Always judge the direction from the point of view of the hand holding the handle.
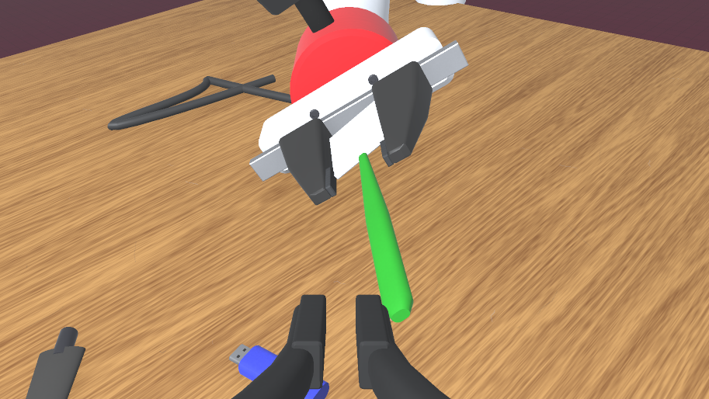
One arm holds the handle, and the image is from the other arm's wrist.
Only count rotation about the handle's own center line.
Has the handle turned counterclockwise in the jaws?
no
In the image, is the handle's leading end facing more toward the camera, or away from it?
toward
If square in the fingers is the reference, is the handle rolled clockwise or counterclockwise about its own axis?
clockwise
